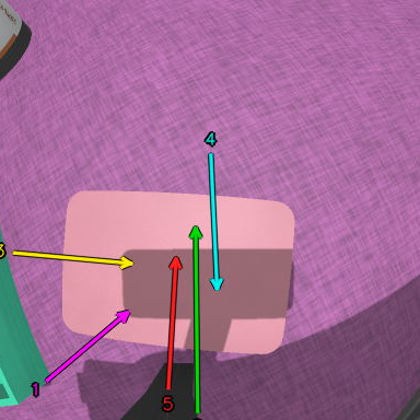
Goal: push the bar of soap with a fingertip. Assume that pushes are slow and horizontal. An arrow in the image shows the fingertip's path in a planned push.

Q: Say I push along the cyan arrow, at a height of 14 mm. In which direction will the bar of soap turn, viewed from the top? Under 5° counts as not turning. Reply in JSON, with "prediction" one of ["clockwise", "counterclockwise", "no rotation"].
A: {"prediction": "clockwise"}
